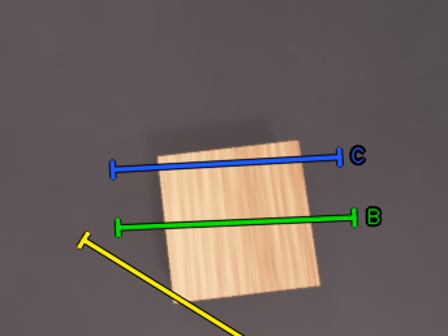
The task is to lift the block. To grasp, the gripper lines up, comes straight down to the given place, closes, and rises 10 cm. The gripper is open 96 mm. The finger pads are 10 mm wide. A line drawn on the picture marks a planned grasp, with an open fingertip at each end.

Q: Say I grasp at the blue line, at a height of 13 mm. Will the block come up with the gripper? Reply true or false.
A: true
